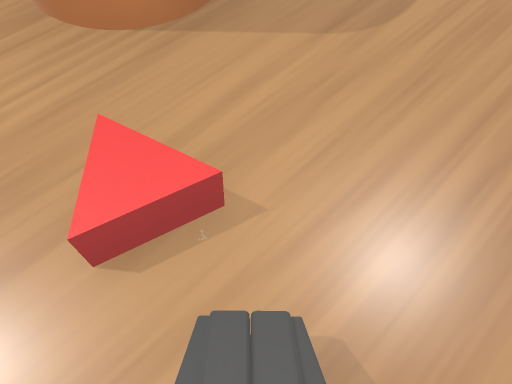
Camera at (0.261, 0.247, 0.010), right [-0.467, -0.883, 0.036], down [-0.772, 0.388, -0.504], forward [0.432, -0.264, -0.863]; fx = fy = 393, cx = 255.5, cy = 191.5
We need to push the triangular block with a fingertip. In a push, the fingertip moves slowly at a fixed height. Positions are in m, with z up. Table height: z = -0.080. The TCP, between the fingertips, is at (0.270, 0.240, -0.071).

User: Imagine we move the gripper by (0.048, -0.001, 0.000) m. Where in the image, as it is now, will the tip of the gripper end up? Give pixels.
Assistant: (161, 165)

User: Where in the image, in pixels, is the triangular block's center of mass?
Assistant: (138, 189)

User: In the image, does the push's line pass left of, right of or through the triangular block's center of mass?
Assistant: Right of it

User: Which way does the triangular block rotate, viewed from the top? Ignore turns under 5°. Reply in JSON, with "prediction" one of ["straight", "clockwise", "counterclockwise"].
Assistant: {"prediction": "counterclockwise"}
